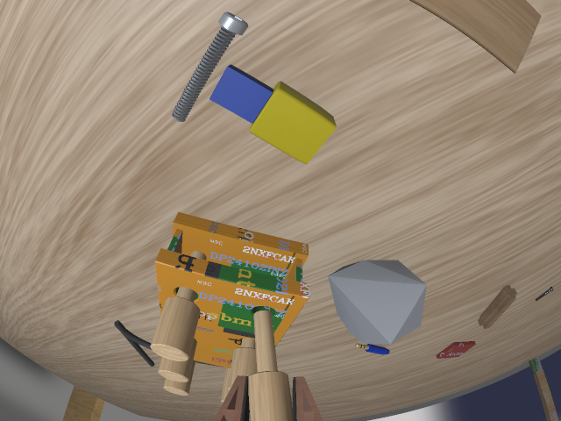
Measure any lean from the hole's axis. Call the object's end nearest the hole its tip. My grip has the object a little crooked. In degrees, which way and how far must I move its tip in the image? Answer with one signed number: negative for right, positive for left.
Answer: -8°
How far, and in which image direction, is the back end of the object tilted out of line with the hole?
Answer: 8° to the right
